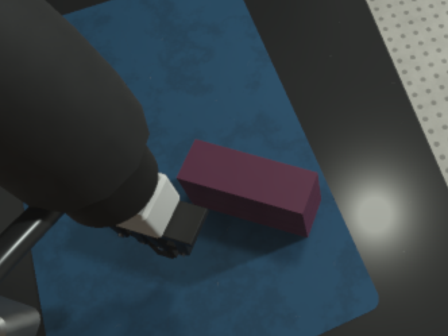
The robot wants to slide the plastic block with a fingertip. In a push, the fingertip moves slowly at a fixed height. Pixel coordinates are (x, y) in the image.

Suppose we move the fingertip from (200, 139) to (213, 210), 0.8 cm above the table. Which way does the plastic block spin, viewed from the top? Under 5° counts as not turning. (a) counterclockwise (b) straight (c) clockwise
a
